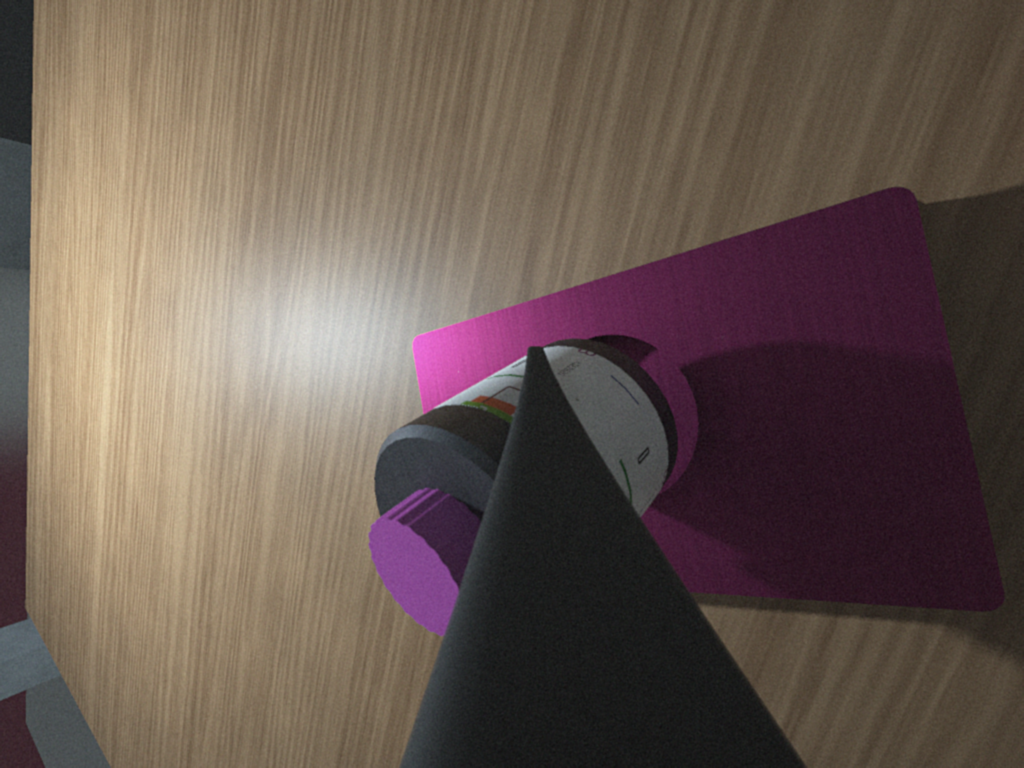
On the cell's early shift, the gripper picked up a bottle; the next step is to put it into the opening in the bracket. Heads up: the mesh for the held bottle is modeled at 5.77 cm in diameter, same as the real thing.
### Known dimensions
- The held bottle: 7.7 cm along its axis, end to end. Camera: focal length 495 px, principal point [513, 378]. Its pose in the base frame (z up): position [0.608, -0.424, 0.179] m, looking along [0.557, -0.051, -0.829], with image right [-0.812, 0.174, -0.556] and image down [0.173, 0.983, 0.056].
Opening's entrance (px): [610, 419]
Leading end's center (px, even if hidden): [591, 422]
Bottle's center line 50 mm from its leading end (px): [494, 507]
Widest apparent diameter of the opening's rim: 172 px
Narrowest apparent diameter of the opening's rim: 157 px
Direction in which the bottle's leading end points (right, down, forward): [0.60, -0.36, 0.72]
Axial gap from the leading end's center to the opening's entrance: 16.8 mm
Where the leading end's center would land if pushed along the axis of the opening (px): [612, 416]
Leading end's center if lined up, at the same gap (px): [589, 425]
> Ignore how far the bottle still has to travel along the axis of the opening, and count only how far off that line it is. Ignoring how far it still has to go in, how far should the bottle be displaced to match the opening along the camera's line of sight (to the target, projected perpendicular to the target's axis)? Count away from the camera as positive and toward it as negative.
+1.0 mm
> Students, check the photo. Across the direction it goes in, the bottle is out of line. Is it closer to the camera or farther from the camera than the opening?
Closer
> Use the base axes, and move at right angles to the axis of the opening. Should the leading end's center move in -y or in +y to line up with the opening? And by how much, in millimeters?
+y, 1.1 mm
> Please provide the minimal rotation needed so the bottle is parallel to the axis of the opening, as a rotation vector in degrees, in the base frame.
[17, -9, 0]
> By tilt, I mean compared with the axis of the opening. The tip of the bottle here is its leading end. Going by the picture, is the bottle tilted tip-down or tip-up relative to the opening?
tip-up
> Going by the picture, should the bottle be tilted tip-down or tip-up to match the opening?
tip-down
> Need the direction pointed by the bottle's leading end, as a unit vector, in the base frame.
[-0.15, -0.29, -0.95]
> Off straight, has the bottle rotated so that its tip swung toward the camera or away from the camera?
Toward the camera
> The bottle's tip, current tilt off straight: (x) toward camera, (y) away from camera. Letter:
x
